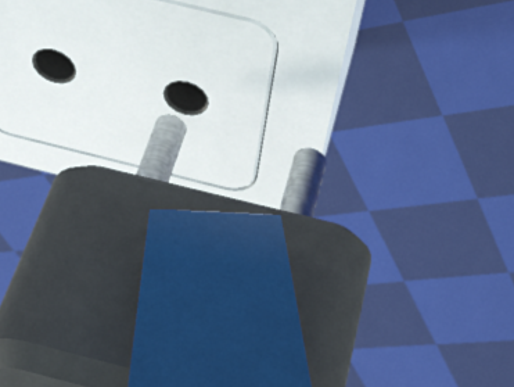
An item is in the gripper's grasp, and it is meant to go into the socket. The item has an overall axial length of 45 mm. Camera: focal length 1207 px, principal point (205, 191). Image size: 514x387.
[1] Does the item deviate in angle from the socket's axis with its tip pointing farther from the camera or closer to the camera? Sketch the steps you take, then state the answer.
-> If it were straight, the item would be seen about 48° from end-on
It's seen about 50° from end-on
Its rear end leans 50 - 48 = 2° farther from the camera, so its tip points closer to the camera
Answer: Closer
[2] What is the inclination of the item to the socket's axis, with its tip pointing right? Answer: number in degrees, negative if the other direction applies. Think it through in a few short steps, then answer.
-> Tip at (241, 139)
10 mm back along its center line: (223, 197)
If it were straight, that would be at (222, 194)
The difference has a component of 1.5 px right
At about 7.82 px/mm, that's 1.5 / 7.82 = 0.2 mm
Its rear end leans asin(0.2 / 10) = 1° that way, so its tip points left
Answer: -1
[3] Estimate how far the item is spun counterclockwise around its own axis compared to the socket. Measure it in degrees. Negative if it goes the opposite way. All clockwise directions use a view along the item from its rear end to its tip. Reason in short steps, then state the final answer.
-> Across its tip, its midline runs from (157, 119) to (326, 159)
Matched to the socket, that would run from (157, 119) to (326, 159)
So it's rolled about 0°
Answer: 0
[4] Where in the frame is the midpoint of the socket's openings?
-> (119, 82)
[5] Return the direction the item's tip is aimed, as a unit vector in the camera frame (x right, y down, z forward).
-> [0.25, -0.76, 0.60]
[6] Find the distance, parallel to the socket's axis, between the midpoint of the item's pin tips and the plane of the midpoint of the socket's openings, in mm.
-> 5.6 mm
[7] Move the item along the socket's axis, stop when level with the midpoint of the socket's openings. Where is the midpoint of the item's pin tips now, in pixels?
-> (250, 110)
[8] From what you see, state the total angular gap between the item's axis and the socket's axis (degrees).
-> 3
